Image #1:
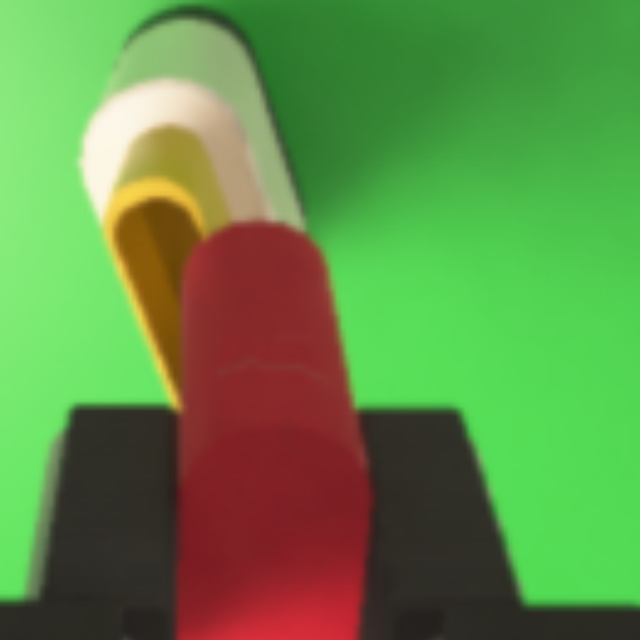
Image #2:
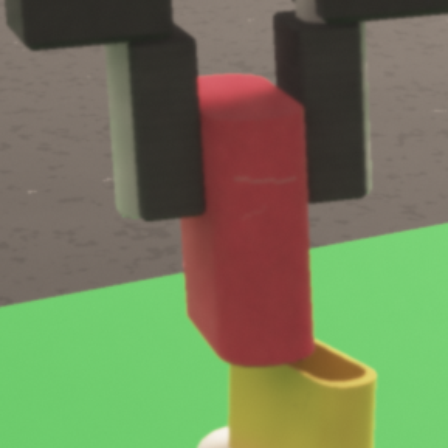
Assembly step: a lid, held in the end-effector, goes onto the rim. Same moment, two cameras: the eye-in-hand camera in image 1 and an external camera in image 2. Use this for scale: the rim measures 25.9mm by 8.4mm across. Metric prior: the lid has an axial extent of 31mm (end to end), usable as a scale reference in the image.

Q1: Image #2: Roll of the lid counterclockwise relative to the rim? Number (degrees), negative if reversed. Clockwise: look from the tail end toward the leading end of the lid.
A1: -20.4
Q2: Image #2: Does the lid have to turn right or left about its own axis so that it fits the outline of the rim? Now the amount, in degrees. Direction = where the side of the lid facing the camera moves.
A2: 20.4° right
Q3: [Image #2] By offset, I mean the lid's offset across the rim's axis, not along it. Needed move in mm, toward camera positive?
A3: 3.0 mm
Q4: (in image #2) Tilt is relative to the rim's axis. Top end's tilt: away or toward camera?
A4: away
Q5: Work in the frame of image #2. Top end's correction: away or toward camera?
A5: toward
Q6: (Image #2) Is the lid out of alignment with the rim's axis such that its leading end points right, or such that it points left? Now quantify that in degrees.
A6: 4.1° right
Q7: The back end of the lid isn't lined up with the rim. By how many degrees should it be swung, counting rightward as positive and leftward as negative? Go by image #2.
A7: +4.1°
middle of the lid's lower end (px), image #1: (252, 375)
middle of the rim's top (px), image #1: (188, 318)
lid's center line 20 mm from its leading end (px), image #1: (262, 511)
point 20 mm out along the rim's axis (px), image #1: (171, 429)
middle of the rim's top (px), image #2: (301, 352)
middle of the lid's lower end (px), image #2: (248, 332)
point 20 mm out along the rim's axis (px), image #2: (305, 203)
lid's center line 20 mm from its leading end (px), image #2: (240, 182)
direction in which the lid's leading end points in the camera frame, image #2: [0.04, 0.96, 0.27]
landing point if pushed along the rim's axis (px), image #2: (248, 342)
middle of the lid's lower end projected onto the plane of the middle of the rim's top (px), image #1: (253, 368)
